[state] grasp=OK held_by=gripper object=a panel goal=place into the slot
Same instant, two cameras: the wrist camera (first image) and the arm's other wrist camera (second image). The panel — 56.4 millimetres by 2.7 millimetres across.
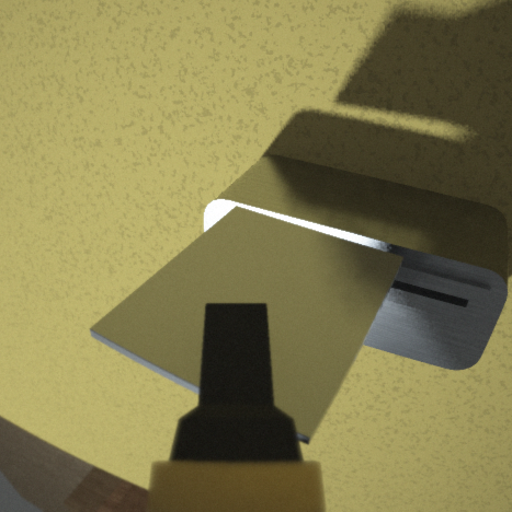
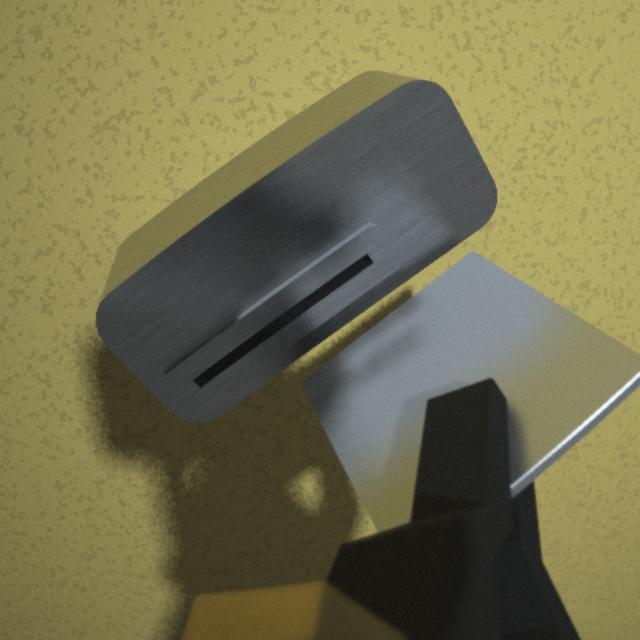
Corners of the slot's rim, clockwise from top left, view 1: [302, 254], [468, 300], [466, 307], [301, 261]
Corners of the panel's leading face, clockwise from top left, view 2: [301, 381], [472, 250], [476, 257], [307, 388]
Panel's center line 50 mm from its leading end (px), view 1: [232, 333]
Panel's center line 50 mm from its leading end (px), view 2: [482, 418]
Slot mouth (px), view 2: [280, 322]
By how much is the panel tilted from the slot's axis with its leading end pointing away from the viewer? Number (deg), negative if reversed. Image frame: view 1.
-1
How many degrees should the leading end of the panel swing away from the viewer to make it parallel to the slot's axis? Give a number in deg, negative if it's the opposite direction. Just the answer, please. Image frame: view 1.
+1
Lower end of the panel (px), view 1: [315, 233]
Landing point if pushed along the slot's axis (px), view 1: [321, 224]
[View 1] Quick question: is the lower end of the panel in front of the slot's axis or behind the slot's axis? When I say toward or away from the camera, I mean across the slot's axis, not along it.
In front
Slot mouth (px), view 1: [383, 281]
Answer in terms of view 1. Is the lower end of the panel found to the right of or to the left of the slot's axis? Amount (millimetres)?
Left, 26.3 mm
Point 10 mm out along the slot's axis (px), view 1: [376, 299]
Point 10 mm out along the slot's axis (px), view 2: [286, 340]
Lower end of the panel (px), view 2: [390, 318]
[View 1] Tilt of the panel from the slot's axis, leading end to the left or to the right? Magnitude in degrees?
Right, 3°
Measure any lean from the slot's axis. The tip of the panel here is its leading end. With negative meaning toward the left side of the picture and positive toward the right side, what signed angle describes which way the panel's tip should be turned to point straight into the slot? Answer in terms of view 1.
-3°
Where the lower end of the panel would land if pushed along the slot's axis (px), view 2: [383, 310]
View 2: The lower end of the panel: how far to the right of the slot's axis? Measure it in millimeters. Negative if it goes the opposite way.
+25.7
